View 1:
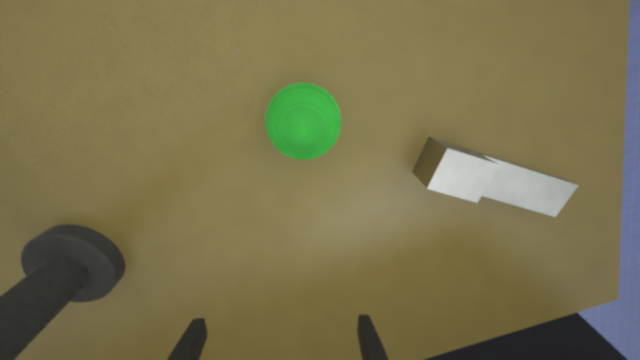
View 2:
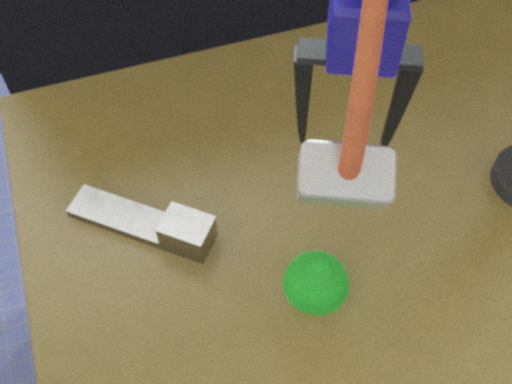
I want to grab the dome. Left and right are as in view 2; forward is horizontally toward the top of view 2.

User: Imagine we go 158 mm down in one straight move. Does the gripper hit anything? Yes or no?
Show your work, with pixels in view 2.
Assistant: Path of the gripper's tip: (342, 141) to (325, 236)
Height above the table: 170 mm to 13 mm
Nothing is in the way.
Answer: No
